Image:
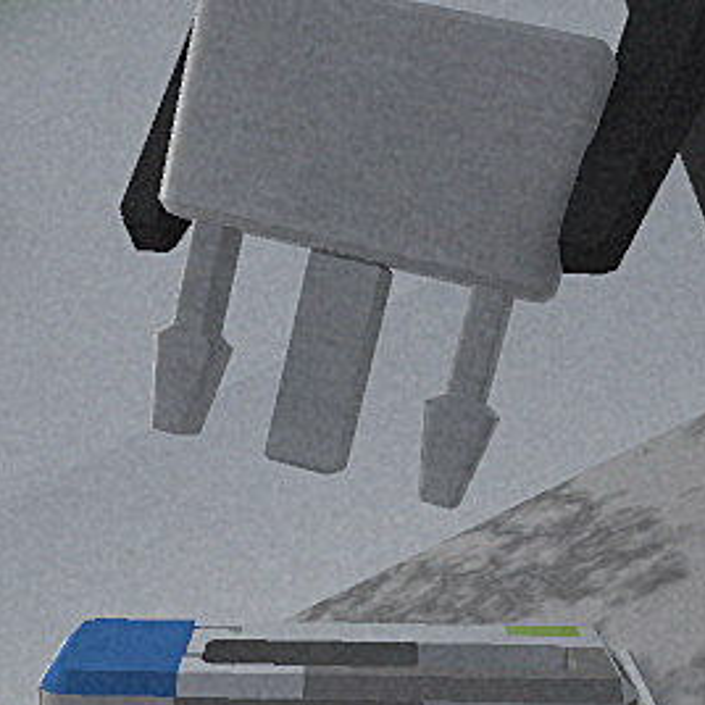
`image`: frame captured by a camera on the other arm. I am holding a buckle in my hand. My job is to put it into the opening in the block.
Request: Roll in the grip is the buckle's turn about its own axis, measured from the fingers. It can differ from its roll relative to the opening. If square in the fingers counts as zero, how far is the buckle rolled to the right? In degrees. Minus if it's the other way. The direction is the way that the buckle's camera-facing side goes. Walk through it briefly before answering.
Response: Across its leading end, its midline runs from (159, 426) to (456, 507)
Square in the fingers, that would run from (171, 426) to (449, 508)
So it's rolled about 10° to the right
=> 10
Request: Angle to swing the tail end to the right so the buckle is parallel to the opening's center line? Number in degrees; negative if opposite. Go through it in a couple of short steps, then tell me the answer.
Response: Leading end at (304, 465)
30 mm back along its center line: (379, 148)
If it were straight, that would be at (307, 136)
The difference has a component of 72.2 px to the right
At about 10.99 px/mm, that's 72.2 / 10.99 = 6.6 mm
Its tail end leans asin(6.6 / 30) = 13° that way, so its leading end points to the left
=> -13
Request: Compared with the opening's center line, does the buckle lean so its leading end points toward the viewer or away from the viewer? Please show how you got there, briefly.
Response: If it were straight, the buckle would be seen about 79° from end-on
It's seen about 84° from end-on
Its tail end leans 84 - 79 = 5° away from the viewer, so its leading end points toward the viewer
=> Toward
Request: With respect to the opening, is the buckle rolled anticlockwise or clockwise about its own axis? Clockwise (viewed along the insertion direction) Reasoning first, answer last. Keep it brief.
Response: Across its leading end, its midline runs from (159, 426) to (456, 507)
Matched to the opening, that would run from (150, 428) to (457, 502)
So it's rolled about 14° clockwise
=> Clockwise
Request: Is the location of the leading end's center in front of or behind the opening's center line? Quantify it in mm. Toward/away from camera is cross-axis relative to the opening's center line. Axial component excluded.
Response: Behind, 9.0 mm
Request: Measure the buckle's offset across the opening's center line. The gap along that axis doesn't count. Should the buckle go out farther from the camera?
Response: No
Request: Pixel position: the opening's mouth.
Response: (388, 654)
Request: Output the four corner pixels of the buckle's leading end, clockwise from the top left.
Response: (147, 427), (170, 425), (460, 504), (451, 509)
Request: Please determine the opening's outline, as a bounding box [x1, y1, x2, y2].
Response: [199, 638, 579, 670]
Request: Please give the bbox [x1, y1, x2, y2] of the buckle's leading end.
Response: [147, 425, 460, 509]
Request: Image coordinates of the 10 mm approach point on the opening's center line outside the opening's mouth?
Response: (391, 551)
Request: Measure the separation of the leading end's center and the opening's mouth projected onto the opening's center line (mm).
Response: 16.0 mm
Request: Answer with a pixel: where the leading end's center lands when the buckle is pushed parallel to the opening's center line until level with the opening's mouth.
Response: (303, 623)
